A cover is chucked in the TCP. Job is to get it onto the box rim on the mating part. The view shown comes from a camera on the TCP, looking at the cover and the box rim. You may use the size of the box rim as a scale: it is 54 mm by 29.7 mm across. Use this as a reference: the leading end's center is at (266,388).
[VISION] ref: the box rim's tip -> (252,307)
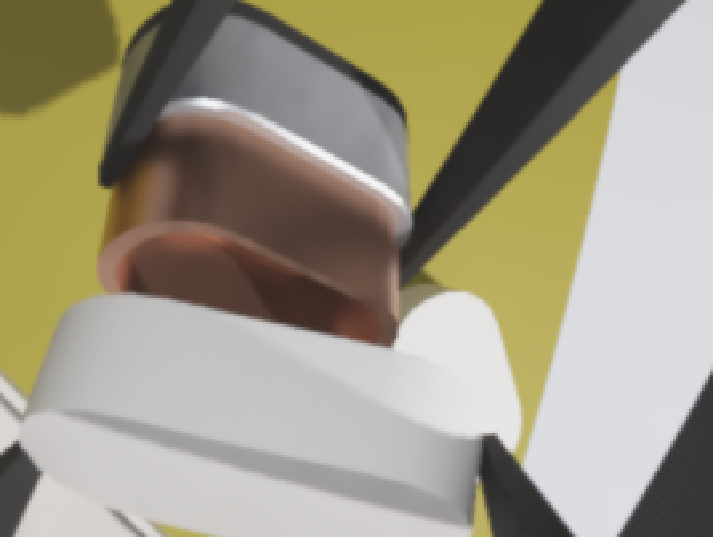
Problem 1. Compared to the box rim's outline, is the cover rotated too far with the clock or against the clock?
against
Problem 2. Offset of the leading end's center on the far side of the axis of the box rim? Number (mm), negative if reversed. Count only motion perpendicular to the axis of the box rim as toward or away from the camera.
-15.8
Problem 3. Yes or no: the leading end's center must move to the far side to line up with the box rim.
yes
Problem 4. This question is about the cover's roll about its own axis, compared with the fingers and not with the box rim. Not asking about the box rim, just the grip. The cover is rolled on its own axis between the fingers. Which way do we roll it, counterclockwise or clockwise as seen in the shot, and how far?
Counterclockwise, 9°
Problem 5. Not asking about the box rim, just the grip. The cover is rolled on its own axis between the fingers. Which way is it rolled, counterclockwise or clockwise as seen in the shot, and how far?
Clockwise, 9°
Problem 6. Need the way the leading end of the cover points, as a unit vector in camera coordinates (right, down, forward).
[0.20, -0.77, 0.61]
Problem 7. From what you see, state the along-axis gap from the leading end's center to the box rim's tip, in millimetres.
23.1
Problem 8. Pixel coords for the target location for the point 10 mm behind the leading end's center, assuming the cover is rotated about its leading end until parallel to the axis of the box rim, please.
(262,454)
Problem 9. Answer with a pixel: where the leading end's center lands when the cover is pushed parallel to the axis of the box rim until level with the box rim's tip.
(275,252)
